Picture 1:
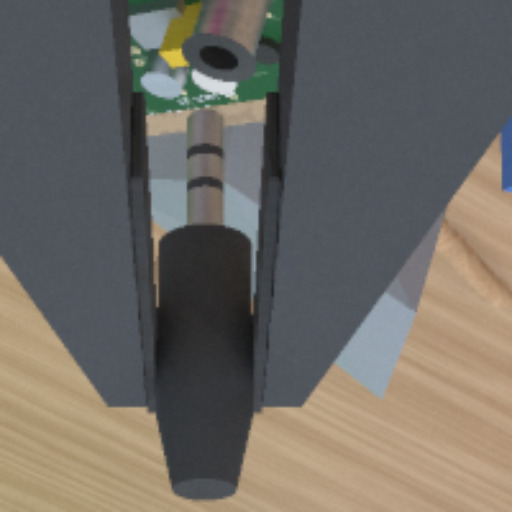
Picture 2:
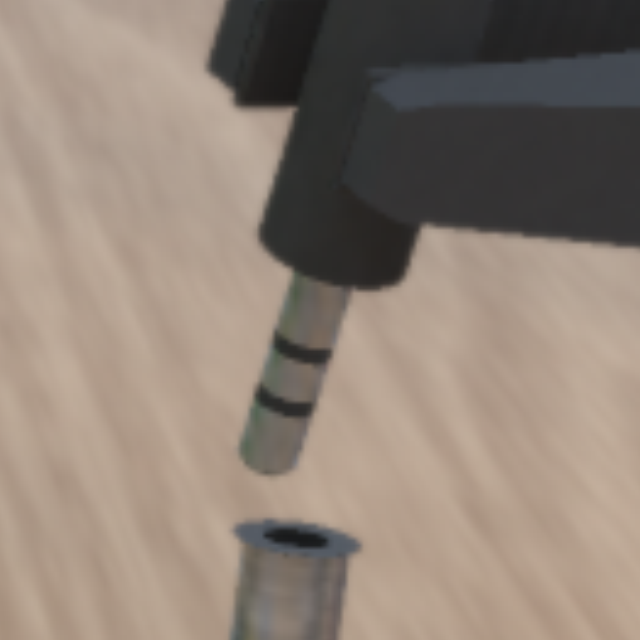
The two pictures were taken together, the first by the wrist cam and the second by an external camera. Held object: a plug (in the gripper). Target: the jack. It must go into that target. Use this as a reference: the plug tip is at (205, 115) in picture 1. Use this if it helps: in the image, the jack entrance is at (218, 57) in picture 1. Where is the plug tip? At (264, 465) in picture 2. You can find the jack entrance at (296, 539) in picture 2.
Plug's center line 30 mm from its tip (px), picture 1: (204, 407)
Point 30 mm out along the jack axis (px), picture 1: (127, 334)
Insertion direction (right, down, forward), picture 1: [0.27, -0.87, 0.40]
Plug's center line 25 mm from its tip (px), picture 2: (386, 79)
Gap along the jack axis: 4.6 mm
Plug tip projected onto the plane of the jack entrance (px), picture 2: (255, 542)
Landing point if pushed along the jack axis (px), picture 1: (218, 75)

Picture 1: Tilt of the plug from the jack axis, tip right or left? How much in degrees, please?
Left, 15°

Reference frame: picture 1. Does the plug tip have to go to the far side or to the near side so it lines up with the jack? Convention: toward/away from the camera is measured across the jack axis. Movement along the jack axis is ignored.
Near side
